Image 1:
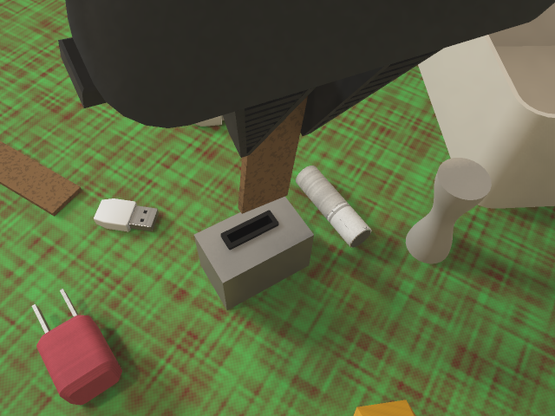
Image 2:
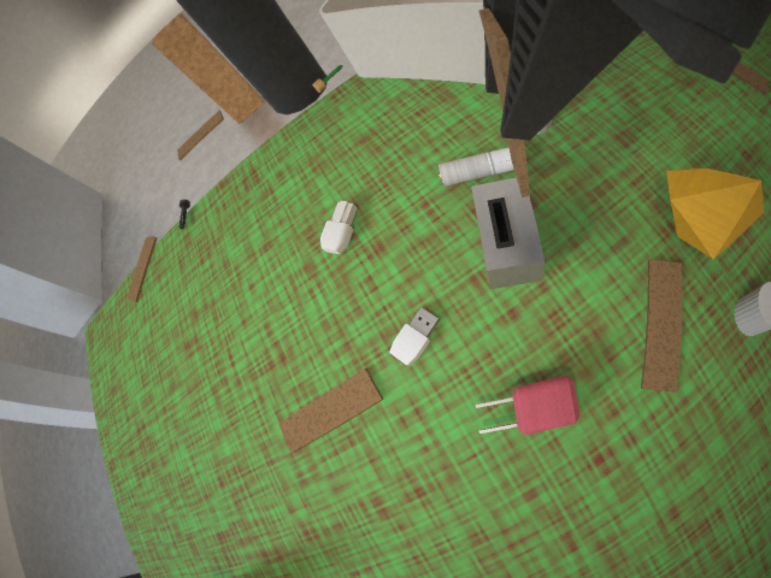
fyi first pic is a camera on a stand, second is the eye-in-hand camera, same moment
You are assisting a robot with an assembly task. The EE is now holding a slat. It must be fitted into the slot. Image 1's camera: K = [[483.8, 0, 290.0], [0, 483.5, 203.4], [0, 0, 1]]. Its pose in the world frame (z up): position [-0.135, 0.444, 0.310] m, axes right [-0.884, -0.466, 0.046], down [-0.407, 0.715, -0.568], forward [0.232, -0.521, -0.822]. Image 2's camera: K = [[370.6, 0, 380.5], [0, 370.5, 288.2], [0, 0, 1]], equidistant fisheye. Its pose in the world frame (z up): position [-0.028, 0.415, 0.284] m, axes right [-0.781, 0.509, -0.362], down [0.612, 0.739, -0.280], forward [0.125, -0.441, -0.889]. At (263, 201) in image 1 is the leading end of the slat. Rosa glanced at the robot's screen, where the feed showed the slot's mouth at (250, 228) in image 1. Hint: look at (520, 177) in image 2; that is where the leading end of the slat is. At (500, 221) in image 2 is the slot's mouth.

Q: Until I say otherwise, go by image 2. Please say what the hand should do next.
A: Swing the slat's back end 6.4 degrees toward the viewer, pivoting on its lower end. Move the slat 11.1 mm to the left and 1.6 mm toward the viewer. Then slide it straight in.

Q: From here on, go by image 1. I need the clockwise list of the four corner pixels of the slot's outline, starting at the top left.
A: (226, 235), (268, 214), (272, 221), (231, 242)

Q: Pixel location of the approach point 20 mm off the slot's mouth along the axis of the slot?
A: (248, 203)

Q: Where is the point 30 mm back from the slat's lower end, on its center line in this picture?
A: (271, 147)

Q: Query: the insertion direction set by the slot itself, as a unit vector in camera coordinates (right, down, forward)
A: [-0.05, 0.57, 0.82]

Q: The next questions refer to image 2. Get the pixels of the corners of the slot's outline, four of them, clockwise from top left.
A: (492, 203), (500, 201), (509, 241), (500, 242)

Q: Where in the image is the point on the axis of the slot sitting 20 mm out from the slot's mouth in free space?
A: (497, 201)

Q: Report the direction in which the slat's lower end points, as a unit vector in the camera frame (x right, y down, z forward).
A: [0.38, 0.38, 0.84]

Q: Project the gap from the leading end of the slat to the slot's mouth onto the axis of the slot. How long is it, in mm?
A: 35.1 mm

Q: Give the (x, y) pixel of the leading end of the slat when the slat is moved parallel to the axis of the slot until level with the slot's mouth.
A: (522, 216)

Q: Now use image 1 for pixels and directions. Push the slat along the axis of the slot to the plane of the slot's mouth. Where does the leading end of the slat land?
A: (263, 246)

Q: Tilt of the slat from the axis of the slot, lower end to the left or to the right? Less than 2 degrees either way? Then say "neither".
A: left
